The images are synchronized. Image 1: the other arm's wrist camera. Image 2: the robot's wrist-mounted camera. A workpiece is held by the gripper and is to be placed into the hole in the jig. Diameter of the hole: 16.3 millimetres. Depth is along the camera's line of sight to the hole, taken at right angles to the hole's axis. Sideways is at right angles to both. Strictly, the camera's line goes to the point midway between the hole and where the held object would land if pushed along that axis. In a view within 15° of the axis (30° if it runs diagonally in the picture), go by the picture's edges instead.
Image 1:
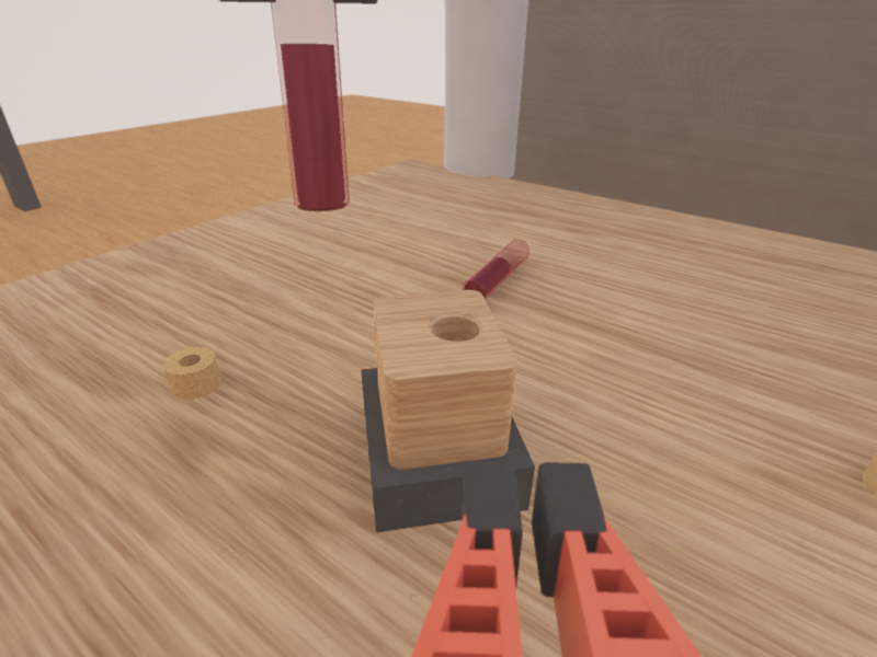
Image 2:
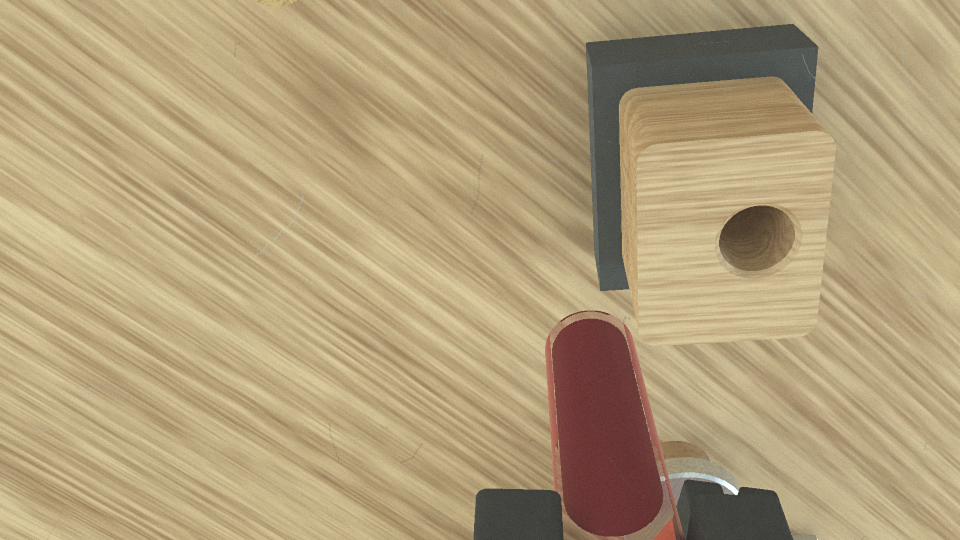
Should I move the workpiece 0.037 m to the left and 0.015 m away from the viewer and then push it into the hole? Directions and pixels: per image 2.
No. That move goes the wrong way. Swing the workpiece's back end 2 degrees to the left and 5 degrees away from the viewer, pivoting on its leading end. Shift the workpiece 0.037 m to the right and 0.015 m away from the viewer. Then guide it straight in.
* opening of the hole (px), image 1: [455, 326]
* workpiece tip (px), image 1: [322, 205]
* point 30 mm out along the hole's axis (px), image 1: [458, 242]
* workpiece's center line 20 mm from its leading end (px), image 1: [315, 131]
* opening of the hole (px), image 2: [758, 241]
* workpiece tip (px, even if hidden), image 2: [589, 346]
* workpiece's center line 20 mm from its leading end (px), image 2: [599, 410]
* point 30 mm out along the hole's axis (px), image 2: [796, 316]
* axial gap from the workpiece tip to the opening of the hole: 0.042 m
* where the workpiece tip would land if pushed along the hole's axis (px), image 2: [575, 236]
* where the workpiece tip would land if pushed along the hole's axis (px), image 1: [335, 329]

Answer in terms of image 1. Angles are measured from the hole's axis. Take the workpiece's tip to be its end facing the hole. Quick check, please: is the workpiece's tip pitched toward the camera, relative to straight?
Yes

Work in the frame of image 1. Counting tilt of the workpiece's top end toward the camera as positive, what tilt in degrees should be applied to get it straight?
5°
